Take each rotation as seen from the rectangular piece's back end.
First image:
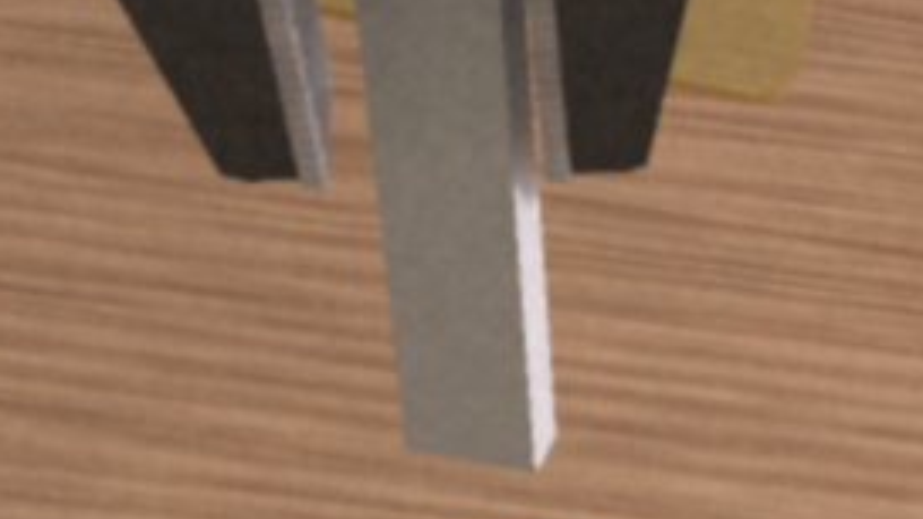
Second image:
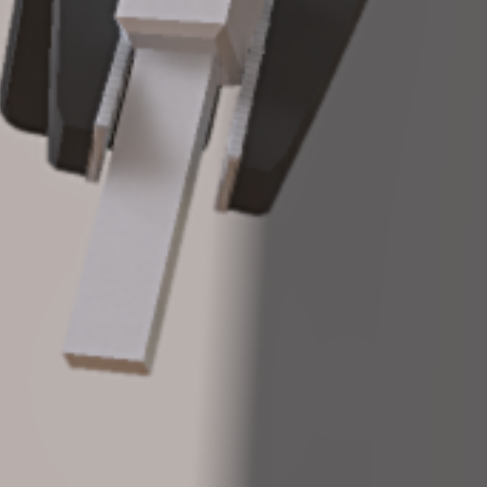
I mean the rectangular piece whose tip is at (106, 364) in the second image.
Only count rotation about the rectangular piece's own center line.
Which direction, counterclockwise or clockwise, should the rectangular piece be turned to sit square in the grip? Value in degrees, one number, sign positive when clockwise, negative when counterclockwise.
-17.7
